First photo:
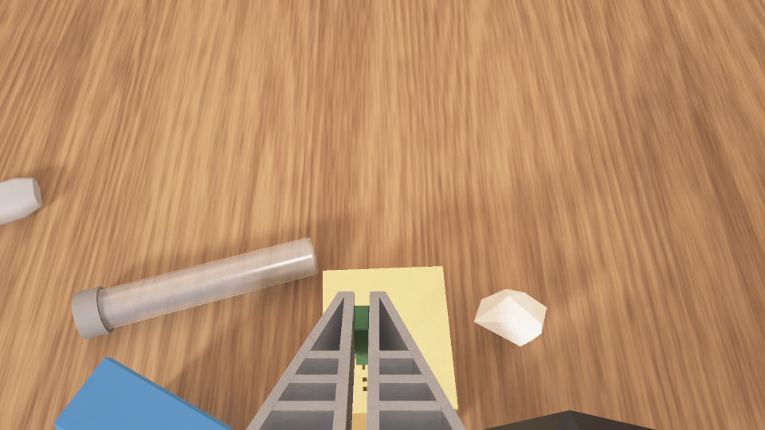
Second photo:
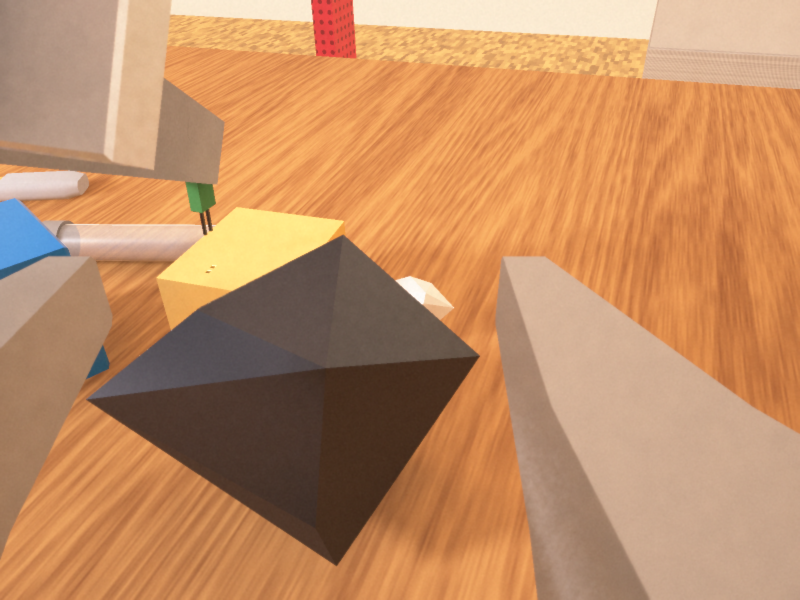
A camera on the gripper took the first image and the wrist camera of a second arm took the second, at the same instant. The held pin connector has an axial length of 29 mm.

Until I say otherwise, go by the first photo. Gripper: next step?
Tilt the held pin connector's upper end 3° to the near side, pivoting on its bottom. Roll it 2° counterclockwise, as seen from its upper end. Move the held pin connector 2.6 mm to the near side. Then guide it straight in.
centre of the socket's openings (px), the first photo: x=364, y=383
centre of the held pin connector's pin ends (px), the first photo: x=363, y=363
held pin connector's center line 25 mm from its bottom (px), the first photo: x=361, y=325
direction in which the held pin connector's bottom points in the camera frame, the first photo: [0.00, 0.56, 0.83]
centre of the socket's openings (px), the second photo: x=210, y=269
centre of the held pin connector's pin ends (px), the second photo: x=208, y=232
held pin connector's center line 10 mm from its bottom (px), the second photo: x=201, y=197
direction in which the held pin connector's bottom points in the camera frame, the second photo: [0.01, 0.85, 0.53]
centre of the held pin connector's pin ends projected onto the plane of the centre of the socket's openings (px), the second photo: x=215, y=264
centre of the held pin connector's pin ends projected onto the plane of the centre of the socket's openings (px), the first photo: x=364, y=374
